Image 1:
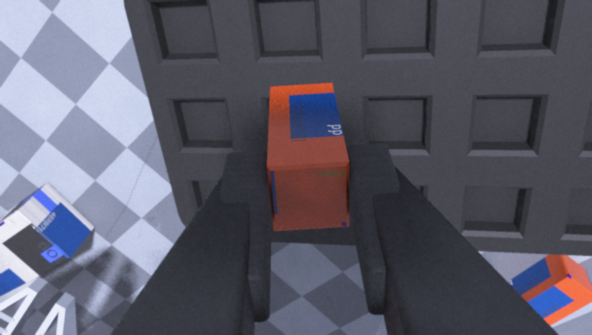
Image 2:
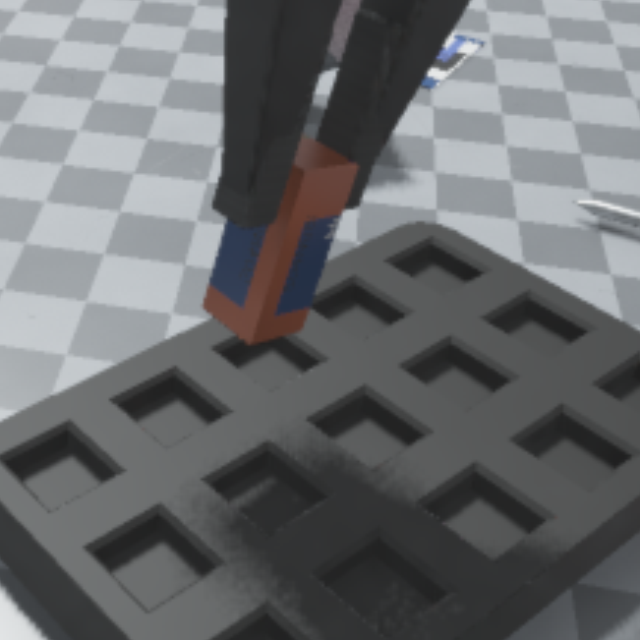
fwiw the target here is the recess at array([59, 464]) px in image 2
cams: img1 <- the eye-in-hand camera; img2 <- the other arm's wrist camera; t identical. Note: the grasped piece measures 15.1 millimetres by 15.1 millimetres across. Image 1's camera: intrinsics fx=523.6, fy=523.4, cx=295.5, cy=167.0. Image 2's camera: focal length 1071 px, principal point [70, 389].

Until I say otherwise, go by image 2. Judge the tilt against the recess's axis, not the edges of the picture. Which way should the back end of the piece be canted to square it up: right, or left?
It should be canted left.

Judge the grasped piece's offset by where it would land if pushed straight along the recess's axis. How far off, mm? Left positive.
-38.1 mm

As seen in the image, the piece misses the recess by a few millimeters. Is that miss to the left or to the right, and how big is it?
To the right, 38.1 mm

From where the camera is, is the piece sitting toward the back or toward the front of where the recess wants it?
back

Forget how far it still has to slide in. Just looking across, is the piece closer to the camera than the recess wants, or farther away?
farther away

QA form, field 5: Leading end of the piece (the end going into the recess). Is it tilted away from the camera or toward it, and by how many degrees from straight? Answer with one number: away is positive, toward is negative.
-8°

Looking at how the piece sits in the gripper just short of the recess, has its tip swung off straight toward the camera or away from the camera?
Its tip has swung 8° toward the camera.

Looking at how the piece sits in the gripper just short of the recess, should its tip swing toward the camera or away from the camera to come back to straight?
Its tip should swing 8° away from the camera.
